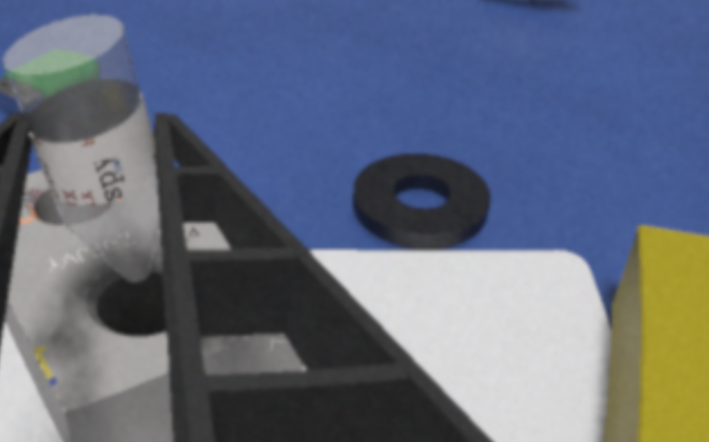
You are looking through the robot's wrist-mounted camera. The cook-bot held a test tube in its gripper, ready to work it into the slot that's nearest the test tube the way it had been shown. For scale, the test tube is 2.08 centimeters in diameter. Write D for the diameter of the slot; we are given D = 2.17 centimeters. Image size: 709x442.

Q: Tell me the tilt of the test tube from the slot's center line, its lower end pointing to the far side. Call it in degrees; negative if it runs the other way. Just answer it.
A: +1
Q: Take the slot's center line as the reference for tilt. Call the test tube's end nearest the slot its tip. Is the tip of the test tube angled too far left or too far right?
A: Too far right
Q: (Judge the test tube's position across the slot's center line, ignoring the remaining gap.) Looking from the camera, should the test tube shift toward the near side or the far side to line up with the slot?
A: Far side
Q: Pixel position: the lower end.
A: x=137, y=273
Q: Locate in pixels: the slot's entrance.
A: x=142, y=297
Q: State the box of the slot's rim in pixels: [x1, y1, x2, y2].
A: [95, 266, 190, 330]
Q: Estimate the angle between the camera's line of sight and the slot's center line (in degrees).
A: 48
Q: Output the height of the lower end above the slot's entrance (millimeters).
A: 16.3
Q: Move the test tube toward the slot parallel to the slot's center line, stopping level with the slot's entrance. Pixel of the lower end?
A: x=144, y=329
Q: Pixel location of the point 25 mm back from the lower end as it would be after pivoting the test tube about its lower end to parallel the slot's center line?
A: x=123, y=169
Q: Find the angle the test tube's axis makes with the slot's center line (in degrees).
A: 8
